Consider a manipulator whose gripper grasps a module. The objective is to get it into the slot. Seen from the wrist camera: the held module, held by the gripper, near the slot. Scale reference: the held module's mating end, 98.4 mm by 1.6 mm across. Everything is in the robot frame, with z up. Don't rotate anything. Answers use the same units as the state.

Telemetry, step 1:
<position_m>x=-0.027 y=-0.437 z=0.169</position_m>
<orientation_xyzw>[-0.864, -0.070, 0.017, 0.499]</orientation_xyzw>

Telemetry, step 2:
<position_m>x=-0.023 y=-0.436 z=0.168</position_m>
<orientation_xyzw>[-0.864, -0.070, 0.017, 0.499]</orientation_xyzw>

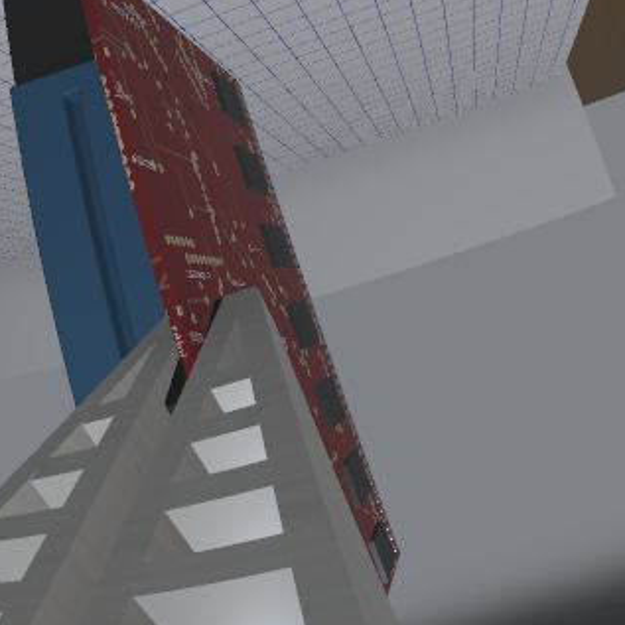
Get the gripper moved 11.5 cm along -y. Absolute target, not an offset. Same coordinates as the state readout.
x=-0.023 y=-0.551 z=0.168
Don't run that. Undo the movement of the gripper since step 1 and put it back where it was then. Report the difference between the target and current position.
x=-0.004 y=-0.001 z=0.001
